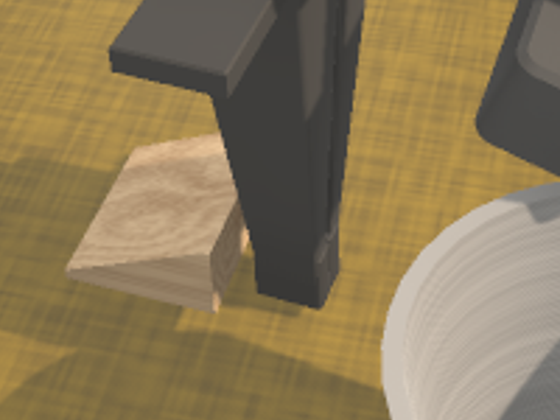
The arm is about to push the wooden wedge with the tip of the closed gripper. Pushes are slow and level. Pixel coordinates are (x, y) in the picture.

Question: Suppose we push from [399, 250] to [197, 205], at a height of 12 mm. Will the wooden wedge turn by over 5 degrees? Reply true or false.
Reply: false
